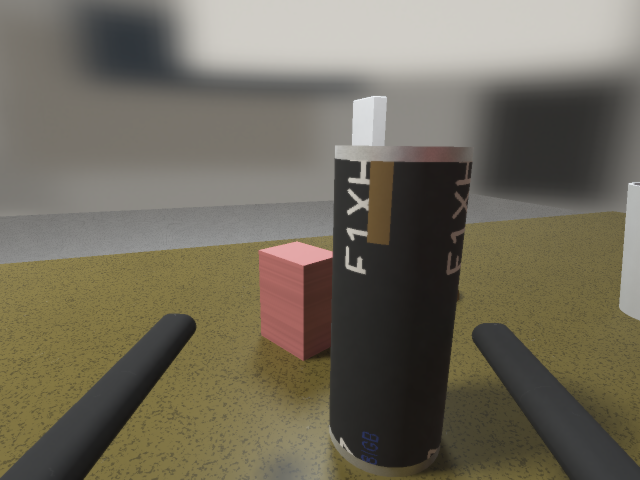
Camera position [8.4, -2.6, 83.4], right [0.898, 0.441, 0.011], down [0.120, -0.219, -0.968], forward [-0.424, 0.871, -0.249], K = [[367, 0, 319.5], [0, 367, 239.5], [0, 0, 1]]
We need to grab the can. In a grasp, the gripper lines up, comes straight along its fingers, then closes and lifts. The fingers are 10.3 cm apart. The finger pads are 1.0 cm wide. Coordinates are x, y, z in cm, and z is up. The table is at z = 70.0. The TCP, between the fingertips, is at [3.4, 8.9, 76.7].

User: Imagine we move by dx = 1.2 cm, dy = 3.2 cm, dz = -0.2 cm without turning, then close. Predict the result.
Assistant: It's held firmly, and lifts cleanly.

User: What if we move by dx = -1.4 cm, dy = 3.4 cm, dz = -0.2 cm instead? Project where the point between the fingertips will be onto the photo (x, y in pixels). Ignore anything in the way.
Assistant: [335, 295]

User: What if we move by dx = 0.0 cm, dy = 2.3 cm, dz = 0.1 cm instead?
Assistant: [354, 304]
